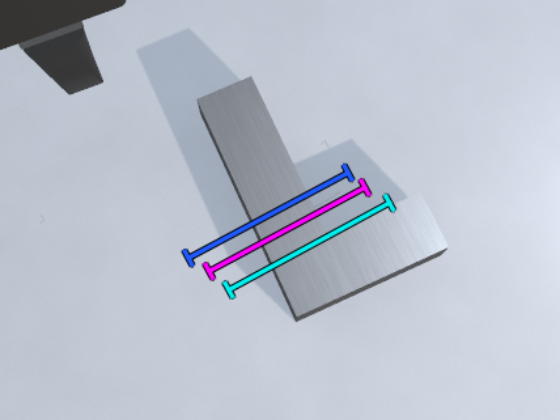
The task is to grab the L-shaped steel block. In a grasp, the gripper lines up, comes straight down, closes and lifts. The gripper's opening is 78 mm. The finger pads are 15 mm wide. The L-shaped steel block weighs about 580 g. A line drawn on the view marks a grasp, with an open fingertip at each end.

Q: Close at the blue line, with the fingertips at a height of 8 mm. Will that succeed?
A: Yes.
